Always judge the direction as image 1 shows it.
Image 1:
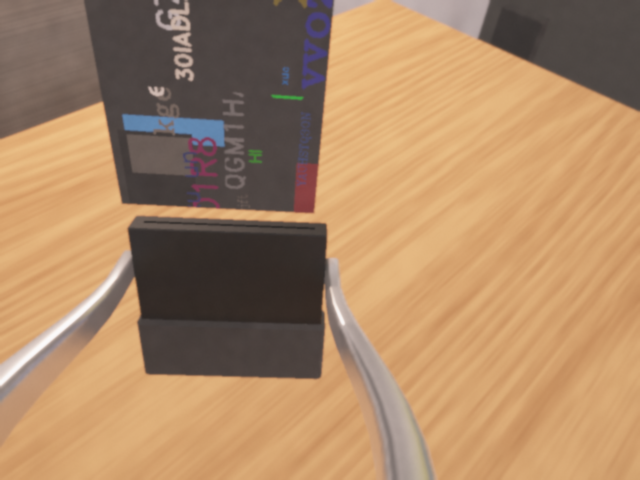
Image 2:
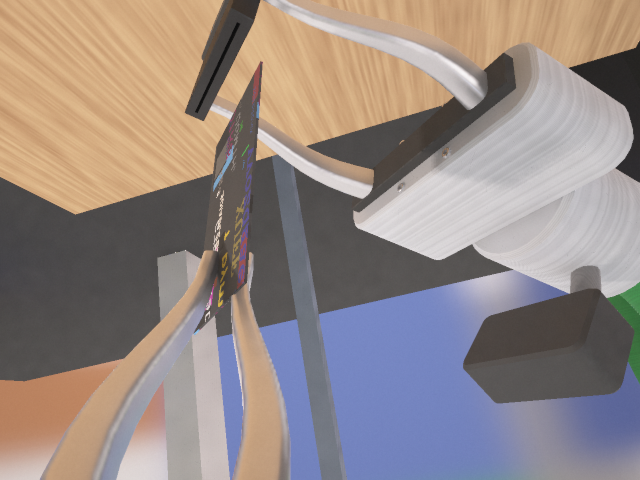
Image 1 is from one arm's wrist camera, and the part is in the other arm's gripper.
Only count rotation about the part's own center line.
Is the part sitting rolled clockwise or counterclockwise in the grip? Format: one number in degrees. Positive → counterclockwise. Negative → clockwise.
-24
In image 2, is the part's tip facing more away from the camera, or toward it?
Away
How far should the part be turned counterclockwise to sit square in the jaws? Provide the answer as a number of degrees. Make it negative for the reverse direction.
24
